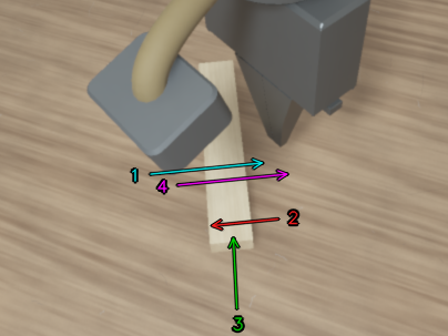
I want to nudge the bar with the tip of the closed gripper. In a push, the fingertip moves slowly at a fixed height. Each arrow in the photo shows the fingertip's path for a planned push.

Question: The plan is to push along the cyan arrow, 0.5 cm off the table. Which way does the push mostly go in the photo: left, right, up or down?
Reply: right

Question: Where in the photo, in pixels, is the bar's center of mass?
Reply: (223, 147)

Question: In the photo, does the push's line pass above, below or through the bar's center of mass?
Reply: Below it

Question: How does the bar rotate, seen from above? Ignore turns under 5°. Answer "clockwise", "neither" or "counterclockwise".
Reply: counterclockwise
